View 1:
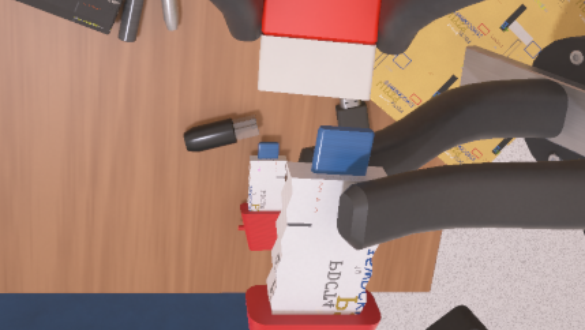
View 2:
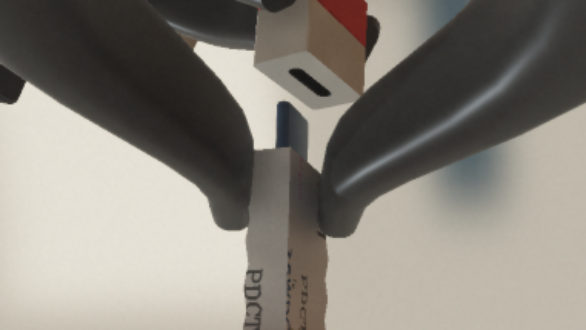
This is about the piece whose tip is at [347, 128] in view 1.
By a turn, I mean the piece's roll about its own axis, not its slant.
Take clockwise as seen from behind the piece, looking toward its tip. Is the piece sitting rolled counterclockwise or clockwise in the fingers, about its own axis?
Counterclockwise
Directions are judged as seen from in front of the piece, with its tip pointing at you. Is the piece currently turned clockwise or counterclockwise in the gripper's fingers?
Clockwise
